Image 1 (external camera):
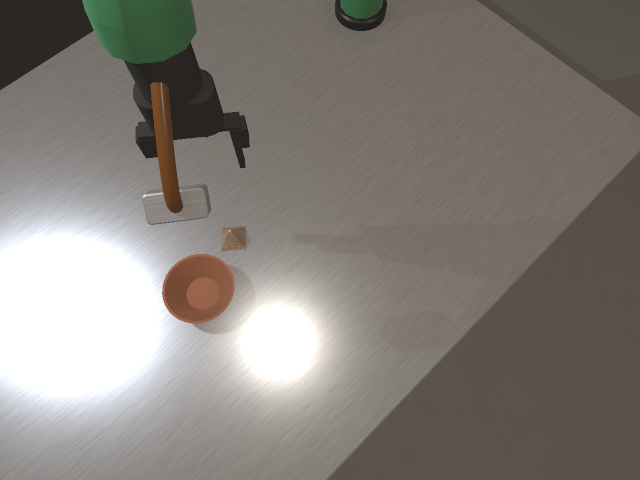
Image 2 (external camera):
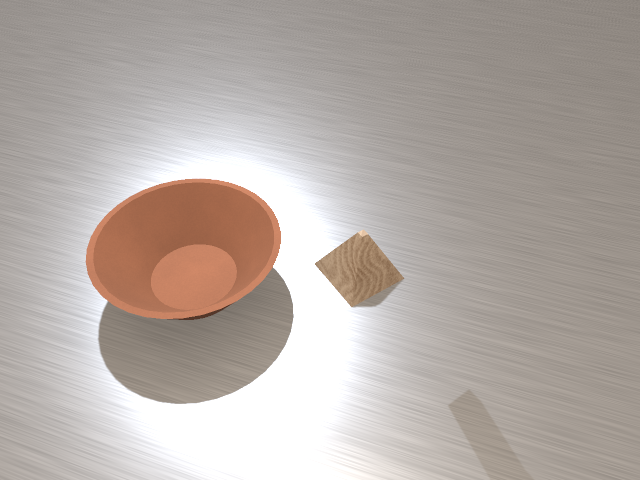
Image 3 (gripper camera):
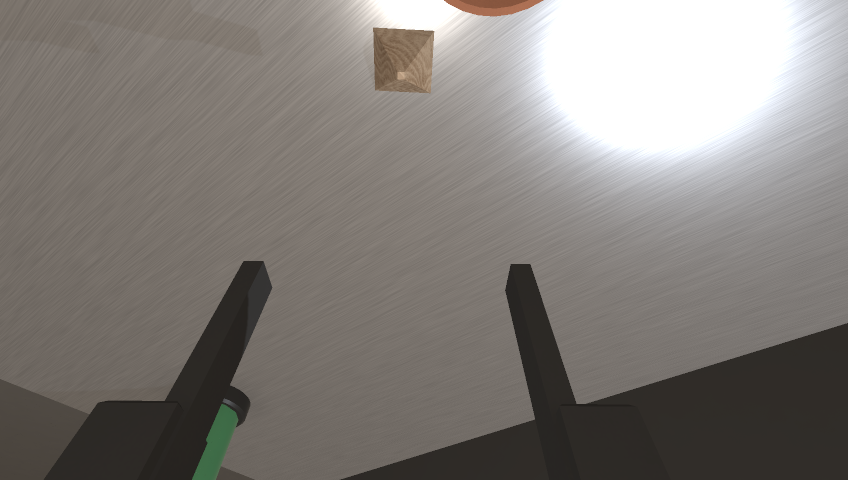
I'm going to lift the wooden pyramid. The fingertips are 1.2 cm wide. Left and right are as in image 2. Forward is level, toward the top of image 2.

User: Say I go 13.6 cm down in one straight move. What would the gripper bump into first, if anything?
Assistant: Nothing
